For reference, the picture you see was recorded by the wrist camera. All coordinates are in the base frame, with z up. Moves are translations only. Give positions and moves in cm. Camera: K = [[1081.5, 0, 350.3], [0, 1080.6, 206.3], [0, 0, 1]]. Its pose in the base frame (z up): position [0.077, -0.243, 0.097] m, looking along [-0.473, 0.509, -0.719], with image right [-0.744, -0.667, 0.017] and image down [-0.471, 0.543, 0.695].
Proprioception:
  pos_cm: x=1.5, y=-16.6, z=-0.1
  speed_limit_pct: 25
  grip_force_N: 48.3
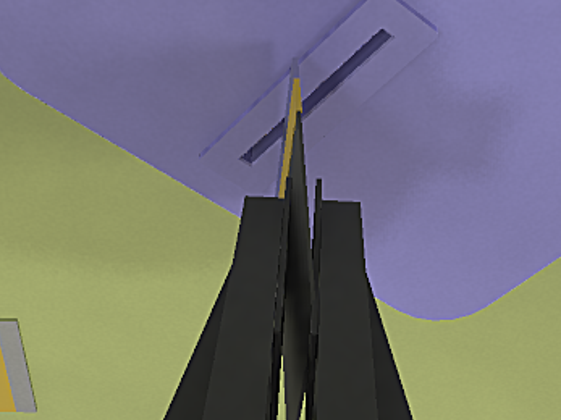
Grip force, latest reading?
48.3 N
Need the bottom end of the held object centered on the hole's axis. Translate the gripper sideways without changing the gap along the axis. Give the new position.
x=1.5, y=-17.2, z=-0.1
